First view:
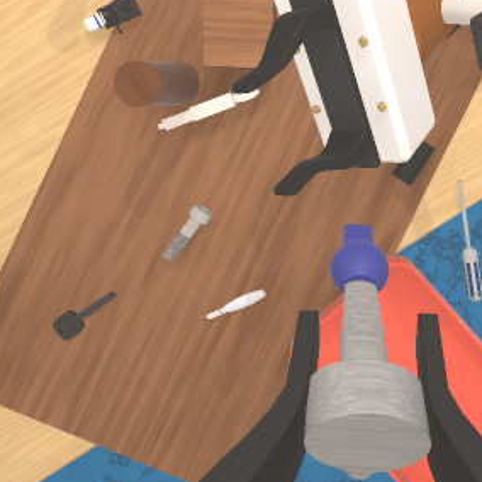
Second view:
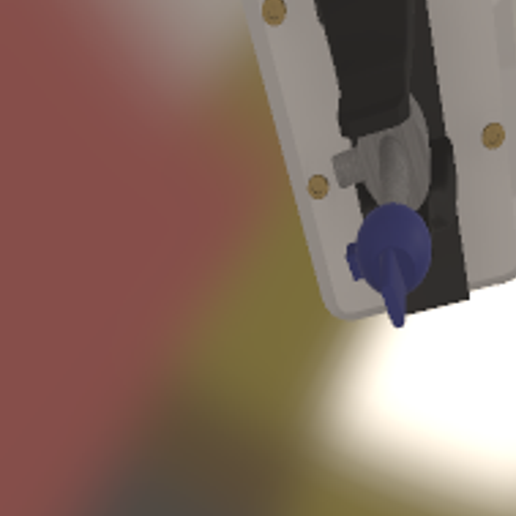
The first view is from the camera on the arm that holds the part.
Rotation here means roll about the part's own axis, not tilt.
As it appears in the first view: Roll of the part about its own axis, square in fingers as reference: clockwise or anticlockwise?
Clockwise
